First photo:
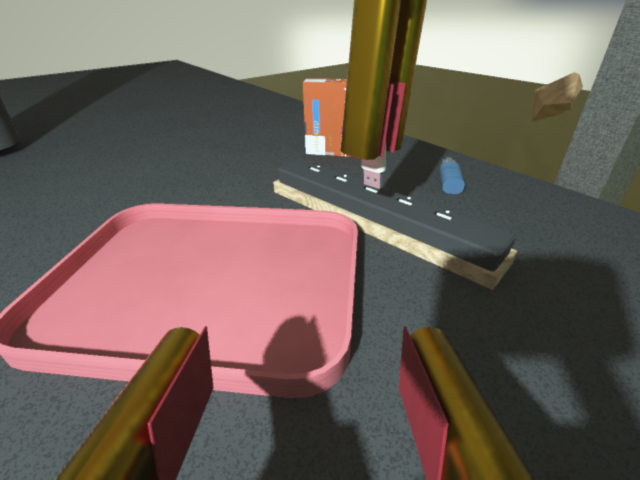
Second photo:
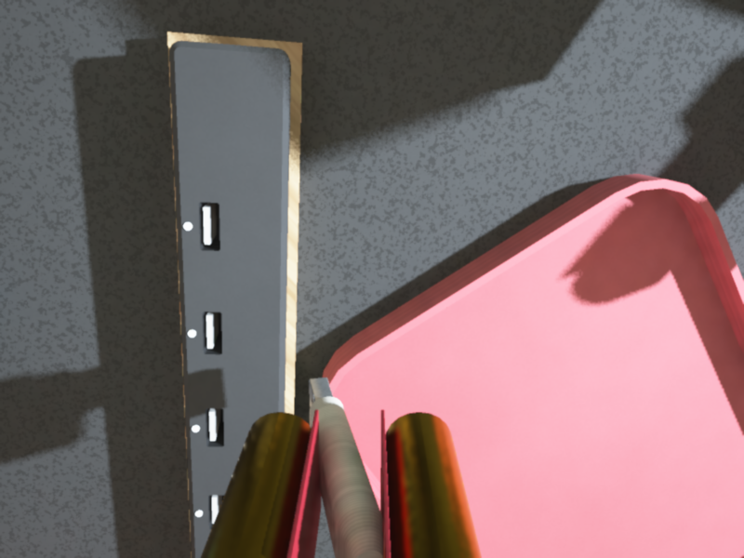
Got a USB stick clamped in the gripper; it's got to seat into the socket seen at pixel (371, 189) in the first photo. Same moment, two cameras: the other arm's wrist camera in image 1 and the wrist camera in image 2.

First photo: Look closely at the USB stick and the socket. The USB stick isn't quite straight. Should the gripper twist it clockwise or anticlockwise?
clockwise
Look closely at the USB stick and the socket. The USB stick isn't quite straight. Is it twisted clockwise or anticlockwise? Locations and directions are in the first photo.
anticlockwise
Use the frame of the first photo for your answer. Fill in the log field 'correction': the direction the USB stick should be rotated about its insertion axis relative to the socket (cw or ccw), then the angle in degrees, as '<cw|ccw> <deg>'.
cw 4
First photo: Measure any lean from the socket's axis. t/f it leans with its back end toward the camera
true
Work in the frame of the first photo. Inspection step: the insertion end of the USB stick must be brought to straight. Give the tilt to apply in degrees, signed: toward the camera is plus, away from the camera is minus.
6°
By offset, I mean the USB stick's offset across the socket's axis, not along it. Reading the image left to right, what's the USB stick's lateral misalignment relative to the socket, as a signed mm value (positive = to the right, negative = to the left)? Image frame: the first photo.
+1.6 mm
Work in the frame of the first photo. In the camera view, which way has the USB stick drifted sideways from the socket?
To the right
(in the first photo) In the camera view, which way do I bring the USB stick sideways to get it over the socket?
To the left
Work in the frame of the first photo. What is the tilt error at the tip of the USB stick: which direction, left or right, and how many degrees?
Right, 4°
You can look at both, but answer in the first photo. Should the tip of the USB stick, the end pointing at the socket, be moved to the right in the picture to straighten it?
No
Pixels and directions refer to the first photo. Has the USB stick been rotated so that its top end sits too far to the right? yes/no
no
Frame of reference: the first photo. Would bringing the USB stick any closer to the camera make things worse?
Yes
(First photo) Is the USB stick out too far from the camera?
No
